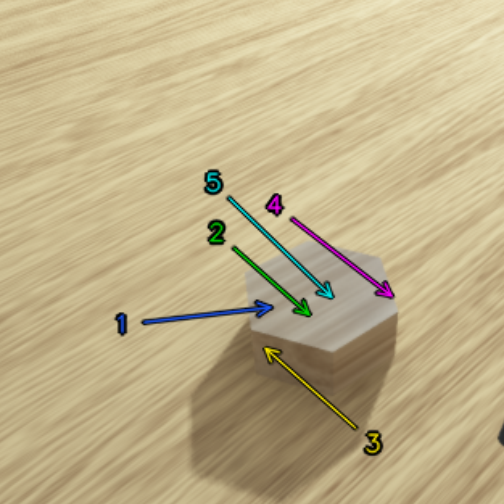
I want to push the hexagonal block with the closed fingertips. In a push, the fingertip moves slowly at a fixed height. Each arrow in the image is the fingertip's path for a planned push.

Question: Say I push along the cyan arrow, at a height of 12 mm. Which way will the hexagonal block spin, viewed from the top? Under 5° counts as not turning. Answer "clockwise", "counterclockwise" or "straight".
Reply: clockwise
